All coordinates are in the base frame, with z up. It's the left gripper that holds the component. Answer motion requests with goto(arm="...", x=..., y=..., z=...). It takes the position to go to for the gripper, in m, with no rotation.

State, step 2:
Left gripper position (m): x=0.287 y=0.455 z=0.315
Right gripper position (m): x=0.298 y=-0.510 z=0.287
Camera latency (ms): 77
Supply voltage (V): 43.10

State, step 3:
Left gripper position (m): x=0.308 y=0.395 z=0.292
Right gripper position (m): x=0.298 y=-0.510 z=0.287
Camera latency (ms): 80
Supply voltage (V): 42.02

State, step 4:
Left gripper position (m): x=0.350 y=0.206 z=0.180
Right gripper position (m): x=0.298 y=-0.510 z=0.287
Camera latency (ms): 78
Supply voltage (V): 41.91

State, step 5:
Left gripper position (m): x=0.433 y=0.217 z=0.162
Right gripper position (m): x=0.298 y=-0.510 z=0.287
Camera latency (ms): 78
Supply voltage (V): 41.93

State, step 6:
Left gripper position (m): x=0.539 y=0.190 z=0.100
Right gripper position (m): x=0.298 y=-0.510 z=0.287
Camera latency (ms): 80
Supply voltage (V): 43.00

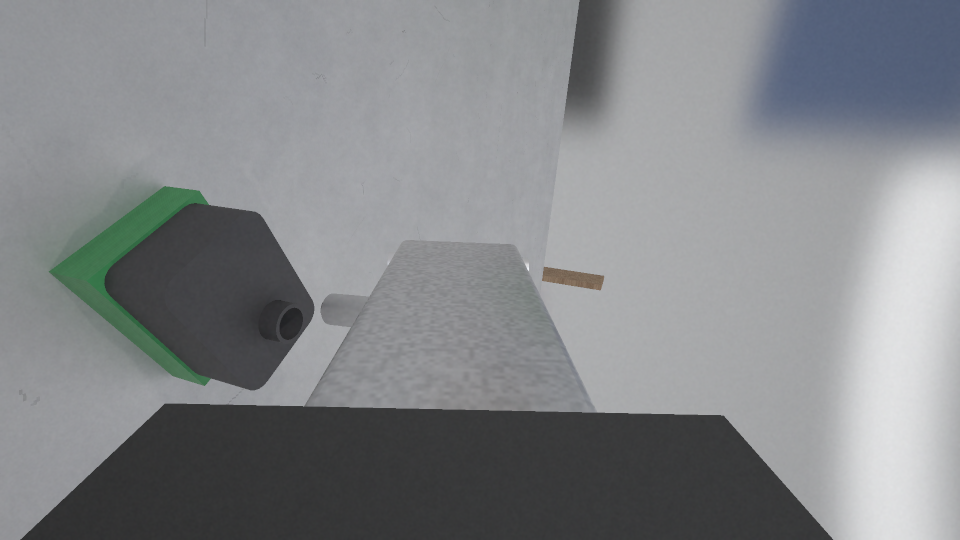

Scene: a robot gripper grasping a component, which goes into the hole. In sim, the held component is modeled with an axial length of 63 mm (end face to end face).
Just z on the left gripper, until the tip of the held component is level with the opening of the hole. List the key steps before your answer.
Now at x=0.539 y=0.190 z=0.100
Move by x=0.000 y=0.000 z=-0.012
x: 0.539 + 0.000 = 0.539
y: 0.190 + 0.000 = 0.190
z: 0.100 - 0.012 = 0.088
Answer: goto(arm="left", x=0.539, y=0.190, z=0.088)
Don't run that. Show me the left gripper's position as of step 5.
x=0.433 y=0.217 z=0.162
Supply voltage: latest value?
43.00 V
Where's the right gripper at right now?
x=0.298 y=-0.510 z=0.287
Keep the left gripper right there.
goto(arm="left", x=0.539, y=0.190, z=0.100)
